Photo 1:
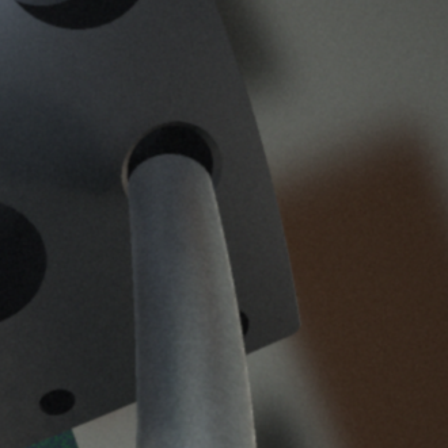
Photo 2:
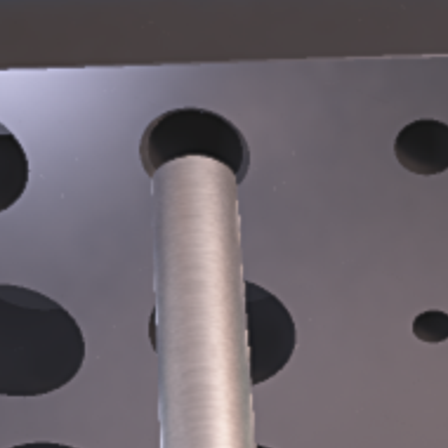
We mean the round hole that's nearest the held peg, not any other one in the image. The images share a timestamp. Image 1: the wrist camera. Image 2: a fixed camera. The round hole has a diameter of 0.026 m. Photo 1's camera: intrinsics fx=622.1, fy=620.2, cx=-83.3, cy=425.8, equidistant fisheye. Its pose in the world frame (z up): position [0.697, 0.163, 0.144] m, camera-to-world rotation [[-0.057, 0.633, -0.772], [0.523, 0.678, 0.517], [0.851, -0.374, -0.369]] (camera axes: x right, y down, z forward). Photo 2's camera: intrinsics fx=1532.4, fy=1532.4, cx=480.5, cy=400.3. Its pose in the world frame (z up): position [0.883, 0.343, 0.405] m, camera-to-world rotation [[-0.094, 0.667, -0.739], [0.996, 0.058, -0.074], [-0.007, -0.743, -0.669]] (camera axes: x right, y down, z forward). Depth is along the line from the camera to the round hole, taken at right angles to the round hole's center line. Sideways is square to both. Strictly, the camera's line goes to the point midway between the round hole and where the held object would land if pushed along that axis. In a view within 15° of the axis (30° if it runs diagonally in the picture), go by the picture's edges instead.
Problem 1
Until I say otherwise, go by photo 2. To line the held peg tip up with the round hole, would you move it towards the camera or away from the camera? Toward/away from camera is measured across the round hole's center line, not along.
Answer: towards

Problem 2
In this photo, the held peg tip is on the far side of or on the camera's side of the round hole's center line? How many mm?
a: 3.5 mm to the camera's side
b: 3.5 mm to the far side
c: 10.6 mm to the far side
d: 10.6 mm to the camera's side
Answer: b

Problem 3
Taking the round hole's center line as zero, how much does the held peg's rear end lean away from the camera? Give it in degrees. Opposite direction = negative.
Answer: 15

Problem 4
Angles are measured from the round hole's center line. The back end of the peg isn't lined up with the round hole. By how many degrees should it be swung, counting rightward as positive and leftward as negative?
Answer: -9°

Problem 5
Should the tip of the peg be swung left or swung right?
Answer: It should be swung right.
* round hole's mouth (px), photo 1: x=173, y=171
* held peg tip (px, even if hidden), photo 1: x=169, y=185
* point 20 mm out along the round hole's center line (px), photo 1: x=201, y=204
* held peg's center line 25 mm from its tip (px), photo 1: x=178, y=247
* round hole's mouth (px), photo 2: x=194, y=155
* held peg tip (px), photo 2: x=193, y=178
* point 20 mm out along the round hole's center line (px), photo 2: x=188, y=196
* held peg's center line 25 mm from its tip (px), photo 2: x=197, y=251
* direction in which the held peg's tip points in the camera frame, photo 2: [-0.14, -0.85, 0.51]
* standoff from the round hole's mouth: 6.1 mm
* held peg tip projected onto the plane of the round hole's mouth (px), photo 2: x=195, y=166
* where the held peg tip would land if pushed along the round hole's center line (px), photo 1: x=161, y=176

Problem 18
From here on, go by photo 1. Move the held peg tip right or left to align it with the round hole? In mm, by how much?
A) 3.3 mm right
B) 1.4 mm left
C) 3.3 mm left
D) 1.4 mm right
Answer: A

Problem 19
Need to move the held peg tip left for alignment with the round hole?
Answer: no
